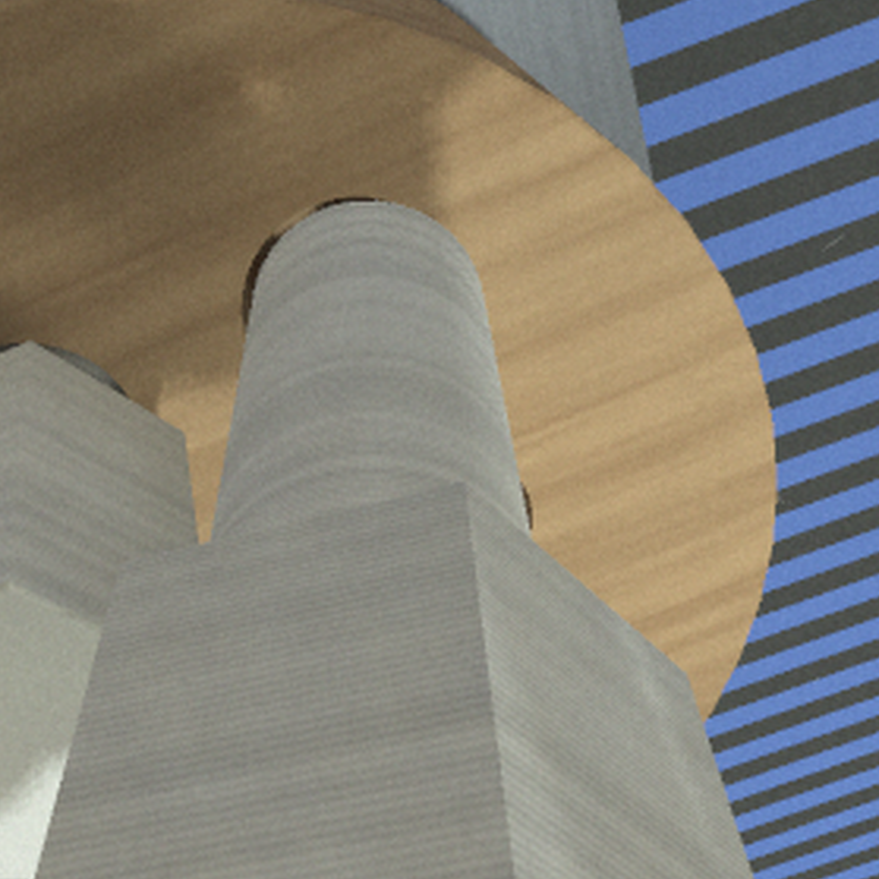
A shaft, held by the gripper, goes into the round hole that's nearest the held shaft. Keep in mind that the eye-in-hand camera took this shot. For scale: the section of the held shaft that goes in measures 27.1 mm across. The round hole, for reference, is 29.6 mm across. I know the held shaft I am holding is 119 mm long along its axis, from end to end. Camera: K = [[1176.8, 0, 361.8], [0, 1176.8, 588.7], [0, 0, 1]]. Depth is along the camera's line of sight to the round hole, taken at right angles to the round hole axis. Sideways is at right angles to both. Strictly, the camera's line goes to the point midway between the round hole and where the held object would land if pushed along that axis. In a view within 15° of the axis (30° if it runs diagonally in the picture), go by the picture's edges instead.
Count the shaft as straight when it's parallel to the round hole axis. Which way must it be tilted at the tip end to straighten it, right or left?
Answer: left
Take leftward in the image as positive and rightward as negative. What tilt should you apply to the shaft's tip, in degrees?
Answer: 10°
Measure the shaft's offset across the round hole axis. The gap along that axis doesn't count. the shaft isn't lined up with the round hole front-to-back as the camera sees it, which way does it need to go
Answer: back, away from the camera
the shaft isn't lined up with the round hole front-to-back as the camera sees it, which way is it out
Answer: forward, toward the camera
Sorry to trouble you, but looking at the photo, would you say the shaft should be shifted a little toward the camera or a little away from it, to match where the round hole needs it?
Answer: away
